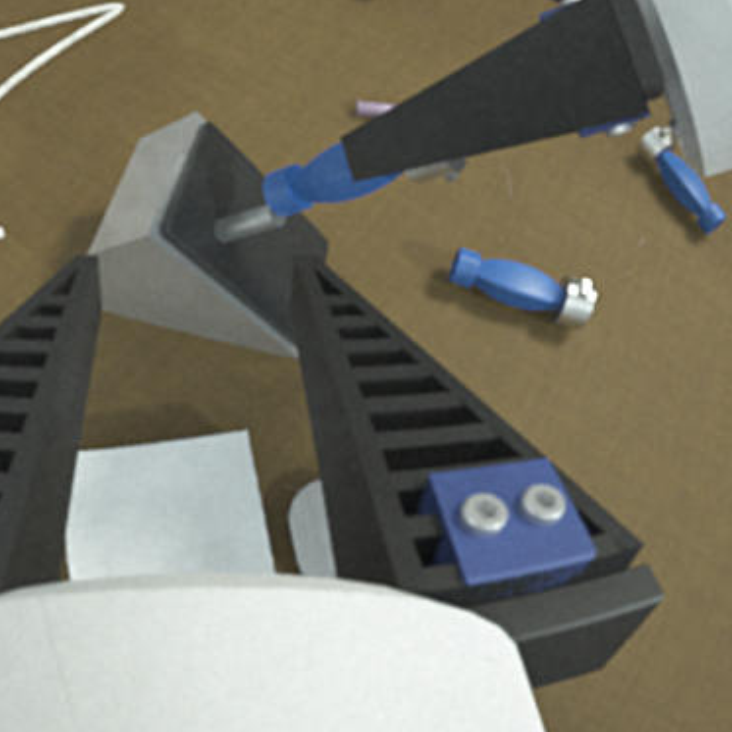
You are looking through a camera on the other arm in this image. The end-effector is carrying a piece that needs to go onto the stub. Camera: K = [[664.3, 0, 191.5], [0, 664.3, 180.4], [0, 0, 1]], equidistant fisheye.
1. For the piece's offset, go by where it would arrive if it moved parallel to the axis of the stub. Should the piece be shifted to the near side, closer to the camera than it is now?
Yes
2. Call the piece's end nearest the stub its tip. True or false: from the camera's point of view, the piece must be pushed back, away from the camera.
False
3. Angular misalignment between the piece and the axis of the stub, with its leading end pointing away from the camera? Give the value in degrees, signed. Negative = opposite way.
3
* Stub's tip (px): [277, 213]
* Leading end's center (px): [278, 194]
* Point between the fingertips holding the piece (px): [367, 156]
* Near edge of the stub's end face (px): [270, 216]
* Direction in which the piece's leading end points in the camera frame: [-0.67, 0.27, 0.69]
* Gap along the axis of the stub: 1.4 mm
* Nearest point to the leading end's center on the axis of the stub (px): [280, 212]
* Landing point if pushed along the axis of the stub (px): [275, 195]
